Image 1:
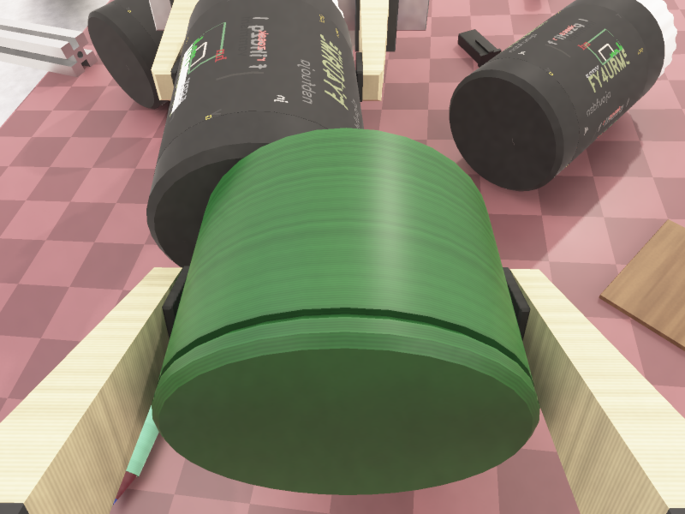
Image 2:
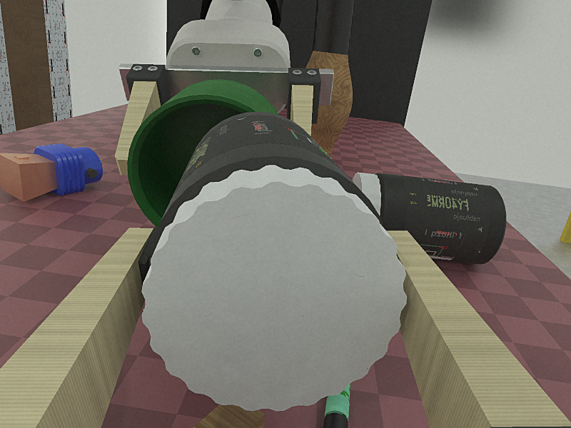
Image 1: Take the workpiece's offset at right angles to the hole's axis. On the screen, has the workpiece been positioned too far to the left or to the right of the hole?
It has been positioned too far to the left.

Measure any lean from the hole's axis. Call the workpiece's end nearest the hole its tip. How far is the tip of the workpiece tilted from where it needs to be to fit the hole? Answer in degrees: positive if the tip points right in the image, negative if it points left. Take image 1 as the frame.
+5°

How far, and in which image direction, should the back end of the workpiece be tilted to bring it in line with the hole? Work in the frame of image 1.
5° to the right

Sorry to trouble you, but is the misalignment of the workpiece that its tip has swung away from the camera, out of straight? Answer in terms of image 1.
Yes

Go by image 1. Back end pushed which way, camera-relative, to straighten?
Away from the camera.

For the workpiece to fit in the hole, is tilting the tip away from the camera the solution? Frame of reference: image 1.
No
